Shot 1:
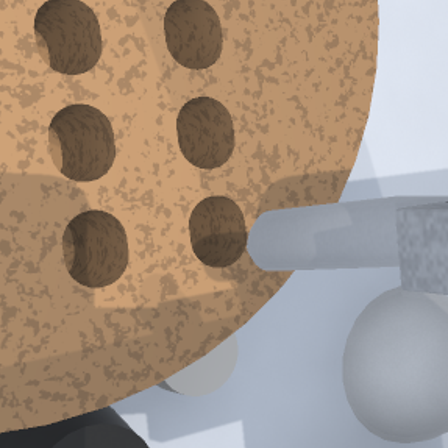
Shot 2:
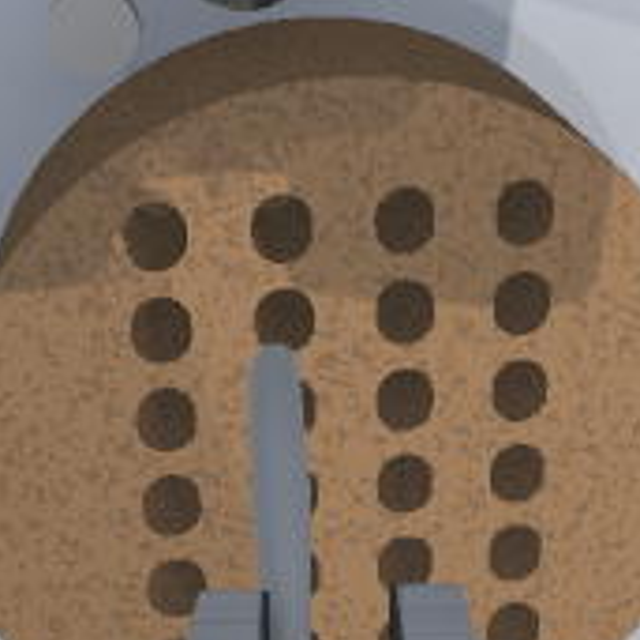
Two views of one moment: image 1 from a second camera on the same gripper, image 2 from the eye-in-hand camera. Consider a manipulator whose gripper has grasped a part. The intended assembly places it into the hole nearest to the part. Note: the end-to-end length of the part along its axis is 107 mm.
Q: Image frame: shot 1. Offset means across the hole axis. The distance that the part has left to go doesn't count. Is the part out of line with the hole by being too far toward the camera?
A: No
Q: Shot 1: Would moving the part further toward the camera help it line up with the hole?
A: Yes
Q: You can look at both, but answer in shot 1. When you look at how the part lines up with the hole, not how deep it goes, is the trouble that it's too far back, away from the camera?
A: Yes
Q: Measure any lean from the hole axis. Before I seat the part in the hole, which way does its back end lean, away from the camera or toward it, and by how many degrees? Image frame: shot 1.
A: Away from the camera, by 3 degrees.
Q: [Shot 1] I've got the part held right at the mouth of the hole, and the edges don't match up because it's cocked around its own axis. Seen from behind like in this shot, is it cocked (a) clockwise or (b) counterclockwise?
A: a
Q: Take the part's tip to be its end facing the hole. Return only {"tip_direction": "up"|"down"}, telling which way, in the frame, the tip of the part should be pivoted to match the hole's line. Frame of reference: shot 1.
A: {"tip_direction": "up"}
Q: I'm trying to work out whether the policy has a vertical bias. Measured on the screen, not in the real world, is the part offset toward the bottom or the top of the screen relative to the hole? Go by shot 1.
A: Top
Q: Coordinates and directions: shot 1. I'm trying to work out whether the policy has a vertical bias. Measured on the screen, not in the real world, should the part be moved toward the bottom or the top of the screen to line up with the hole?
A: Bottom
